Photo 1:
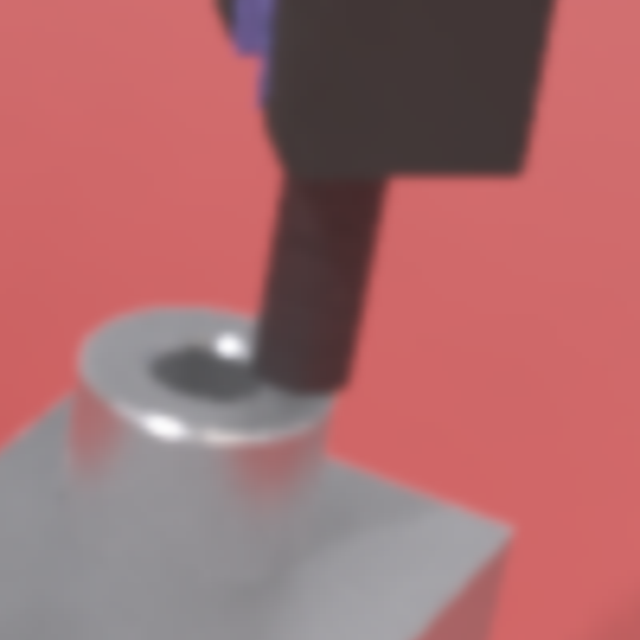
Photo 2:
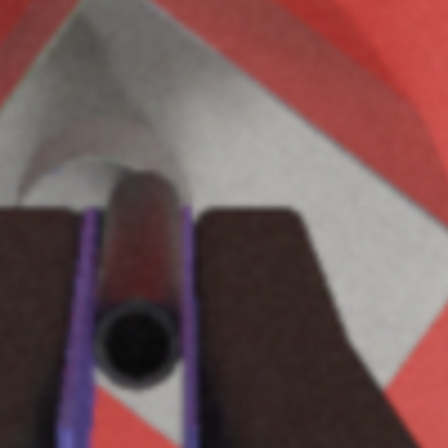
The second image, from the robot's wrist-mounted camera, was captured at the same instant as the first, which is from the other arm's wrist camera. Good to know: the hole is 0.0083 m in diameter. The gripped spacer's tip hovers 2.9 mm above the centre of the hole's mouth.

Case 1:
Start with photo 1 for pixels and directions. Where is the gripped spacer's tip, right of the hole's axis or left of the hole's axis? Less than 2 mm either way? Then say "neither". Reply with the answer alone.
Right
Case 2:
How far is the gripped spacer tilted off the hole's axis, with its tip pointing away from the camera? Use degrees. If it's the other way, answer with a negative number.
0
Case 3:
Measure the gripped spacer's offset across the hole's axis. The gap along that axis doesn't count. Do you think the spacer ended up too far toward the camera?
Yes
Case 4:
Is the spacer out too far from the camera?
No
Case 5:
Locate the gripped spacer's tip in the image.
[300, 370]
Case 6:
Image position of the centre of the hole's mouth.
[208, 368]
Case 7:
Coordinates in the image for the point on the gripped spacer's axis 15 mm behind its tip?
[334, 186]
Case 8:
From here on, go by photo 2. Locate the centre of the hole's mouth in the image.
[99, 253]
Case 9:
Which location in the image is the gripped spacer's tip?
[144, 208]
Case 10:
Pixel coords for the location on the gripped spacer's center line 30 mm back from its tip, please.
[137, 344]
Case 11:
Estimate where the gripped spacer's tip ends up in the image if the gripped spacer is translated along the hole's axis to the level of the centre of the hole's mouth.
[145, 197]
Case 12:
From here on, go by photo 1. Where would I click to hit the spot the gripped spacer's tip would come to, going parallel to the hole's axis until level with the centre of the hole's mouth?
[294, 404]
